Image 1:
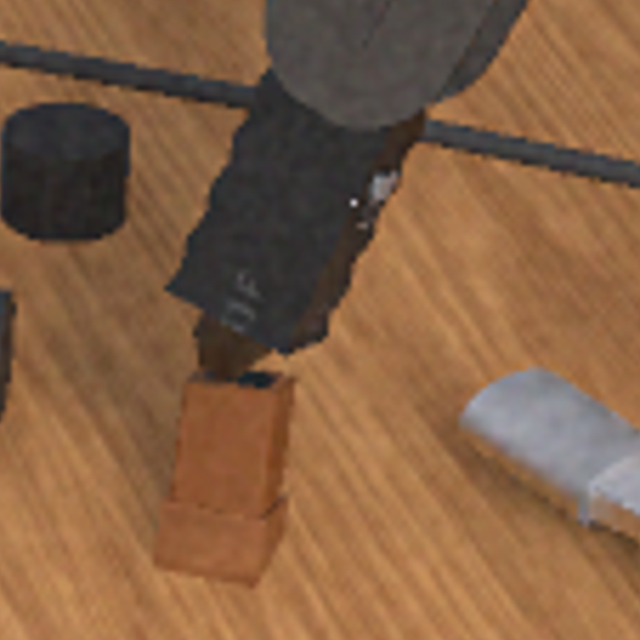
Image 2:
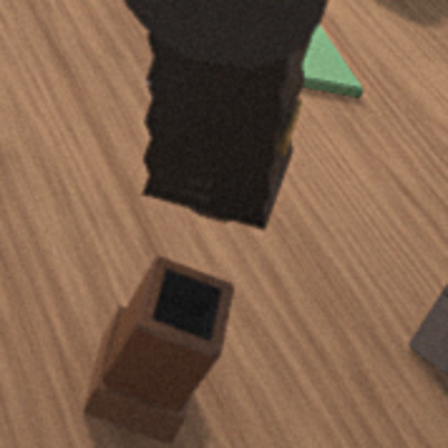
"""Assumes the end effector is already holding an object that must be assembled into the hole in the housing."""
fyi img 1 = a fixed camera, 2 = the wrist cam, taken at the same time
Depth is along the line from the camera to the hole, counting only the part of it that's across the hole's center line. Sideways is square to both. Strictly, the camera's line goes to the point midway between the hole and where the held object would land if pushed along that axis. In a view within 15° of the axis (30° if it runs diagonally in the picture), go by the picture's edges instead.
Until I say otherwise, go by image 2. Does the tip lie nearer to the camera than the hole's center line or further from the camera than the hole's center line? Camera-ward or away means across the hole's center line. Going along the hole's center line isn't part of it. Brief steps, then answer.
Image 2: tip at [215, 209], hole at [188, 303]
Image 1: tip at [219, 371], hole at [241, 376]
Let g be the gap along the axis, d the offset away from image 2's camera, and s the offset to the right in image 2
s ≈ -3.6 mm
In image 2 it looks 12.5 mm out along the axis: 0.59 g + 0.81 d + 0.02 s = 12.5
In image 1 it looks 0.2 mm out along the axis: 0.97 g - 0.21 d + 0.11 s = 0.2
Solving: g = 3.4 mm, d = 13.0 mm
Final answer: further

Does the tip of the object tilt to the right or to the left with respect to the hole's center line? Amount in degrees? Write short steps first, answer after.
Tip at [215, 209]
20 mm back along its center line: [226, 107]
If it were straight, that would be at [271, 119]
The difference has a component of 44.2 px to the left
At about 7.89 px/mm, that's 44.2 / 7.89 = 5.6 mm
Its back end leans asin(5.6 / 20) = 16° that way, so its tip points to the right
Final answer: 16 degrees right

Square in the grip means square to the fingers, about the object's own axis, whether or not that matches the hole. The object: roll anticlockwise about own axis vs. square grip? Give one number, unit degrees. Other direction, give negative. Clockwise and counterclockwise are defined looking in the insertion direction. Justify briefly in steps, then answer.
Across its tip, its midline runs from [202, 205] to [229, 213]
Square in the fingers, that would run from [202, 205] to [229, 212]
So it's rolled about 2° clockwise
Final answer: -2
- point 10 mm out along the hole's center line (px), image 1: [251, 296]
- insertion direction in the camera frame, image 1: [-0.09, 0.96, 0.27]
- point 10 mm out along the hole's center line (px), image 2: [214, 262]
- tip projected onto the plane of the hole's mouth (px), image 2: [207, 223]
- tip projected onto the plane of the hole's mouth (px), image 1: [215, 400]

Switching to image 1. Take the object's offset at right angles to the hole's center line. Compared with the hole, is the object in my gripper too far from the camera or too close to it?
It's too close to the camera.

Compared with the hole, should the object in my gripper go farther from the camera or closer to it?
It should go farther from the camera.
